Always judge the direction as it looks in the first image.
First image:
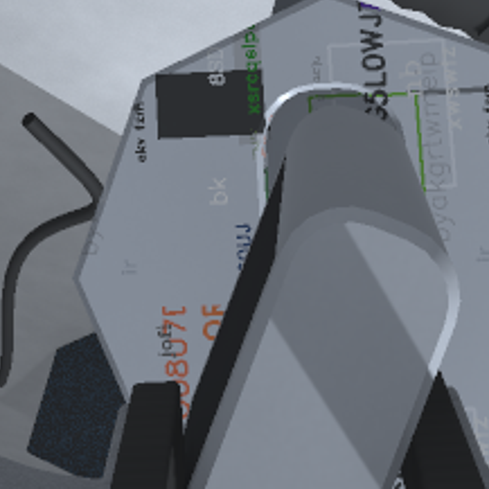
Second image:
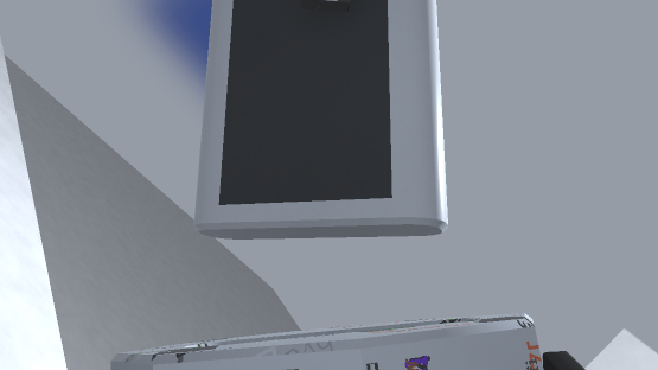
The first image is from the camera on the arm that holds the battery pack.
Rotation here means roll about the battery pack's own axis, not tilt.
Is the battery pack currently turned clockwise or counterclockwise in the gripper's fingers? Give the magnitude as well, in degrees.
25° clockwise
